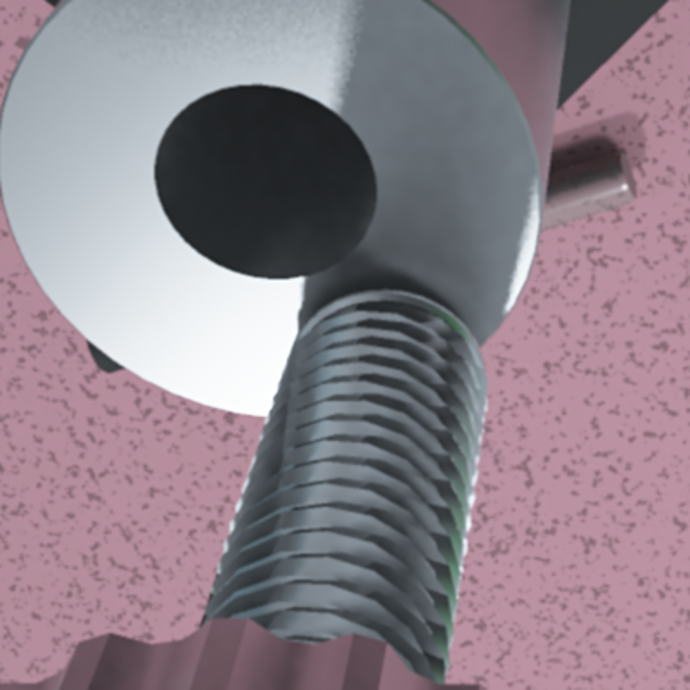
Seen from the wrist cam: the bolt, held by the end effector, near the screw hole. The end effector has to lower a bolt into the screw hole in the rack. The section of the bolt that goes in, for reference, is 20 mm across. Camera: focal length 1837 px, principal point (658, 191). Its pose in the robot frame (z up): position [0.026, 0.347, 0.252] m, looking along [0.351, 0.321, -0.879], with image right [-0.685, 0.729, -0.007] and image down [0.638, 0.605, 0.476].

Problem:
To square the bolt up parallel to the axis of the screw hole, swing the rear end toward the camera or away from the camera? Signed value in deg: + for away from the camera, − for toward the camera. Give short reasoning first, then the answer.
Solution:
Tip at (388, 373)
30 mm back along its center line: (345, 561)
If it were straight, that would be at (339, 575)
The difference has a component of 14.3 px toward the camera
At about 9.35 px/mm, that's 14.3 / 9.35 = 1.5 mm
Its rear end leans asin(1.5 / 30) = 3° that way, so its tip points away from the camera
Answer: 3

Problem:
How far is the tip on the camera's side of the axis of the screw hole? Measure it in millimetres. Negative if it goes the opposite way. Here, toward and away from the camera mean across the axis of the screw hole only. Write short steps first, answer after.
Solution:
Tip at (388, 373), screw hole at (265, 184)
Gap along the axis ≈ 2.2 mm
Pushed straight in, it lands at (391, 360)
Its miss has a component of 131.9 px away from the camera
Scale that way ≈ 8.78 px/mm
Offset = 131.9 / 8.78 = 15.0 mm
Answer: -15.0

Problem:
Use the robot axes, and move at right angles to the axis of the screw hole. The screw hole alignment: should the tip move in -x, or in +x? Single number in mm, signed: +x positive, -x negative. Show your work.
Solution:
Move right ≈ -16.5 mm, along [-0.40, 0.92, 0.00]
Move away from the camera ≈ -15.0 mm, along [0.92, 0.40, 0.00]
x: -16.5 × -0.4 + -15.0 × 0.92 = -7.2 mm
Answer: -7.2

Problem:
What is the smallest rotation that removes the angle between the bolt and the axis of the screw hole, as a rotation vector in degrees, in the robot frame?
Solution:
[-1, 3, 0]

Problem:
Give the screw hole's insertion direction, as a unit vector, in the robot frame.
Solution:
[0.00, 0.00, -1.00]

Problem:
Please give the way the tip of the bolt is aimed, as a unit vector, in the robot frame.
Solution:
[0.05, 0.02, -1.00]

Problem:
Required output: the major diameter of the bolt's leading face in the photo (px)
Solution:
186 px

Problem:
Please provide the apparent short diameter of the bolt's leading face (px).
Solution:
156 px

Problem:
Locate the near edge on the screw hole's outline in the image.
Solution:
(293, 90)

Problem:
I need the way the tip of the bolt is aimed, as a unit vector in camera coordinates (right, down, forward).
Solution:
[-0.01, -0.43, 0.90]

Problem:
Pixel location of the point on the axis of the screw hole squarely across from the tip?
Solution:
(261, 196)
